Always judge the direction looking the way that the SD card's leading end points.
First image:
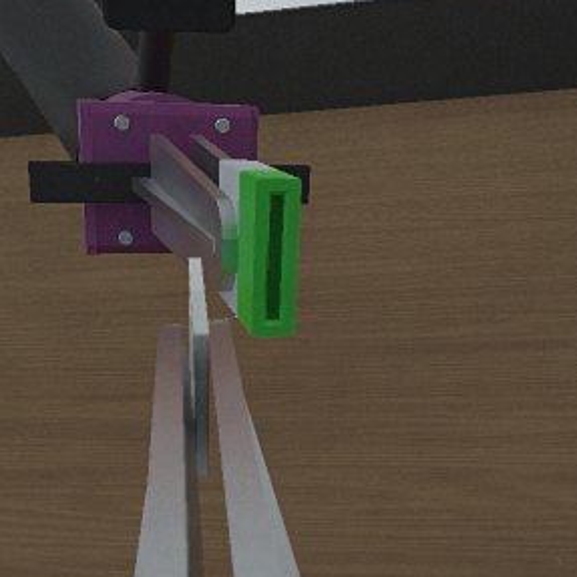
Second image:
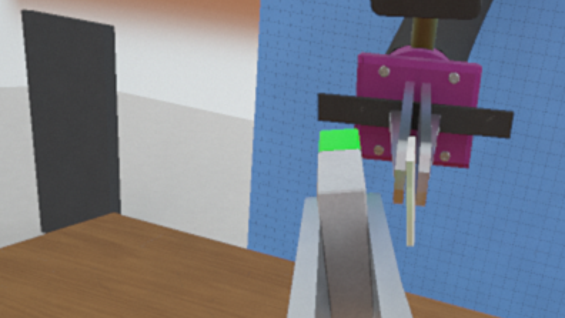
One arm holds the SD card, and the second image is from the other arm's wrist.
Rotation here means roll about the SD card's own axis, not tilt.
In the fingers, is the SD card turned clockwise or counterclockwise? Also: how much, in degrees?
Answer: Clockwise, 5°

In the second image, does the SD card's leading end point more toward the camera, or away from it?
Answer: Toward
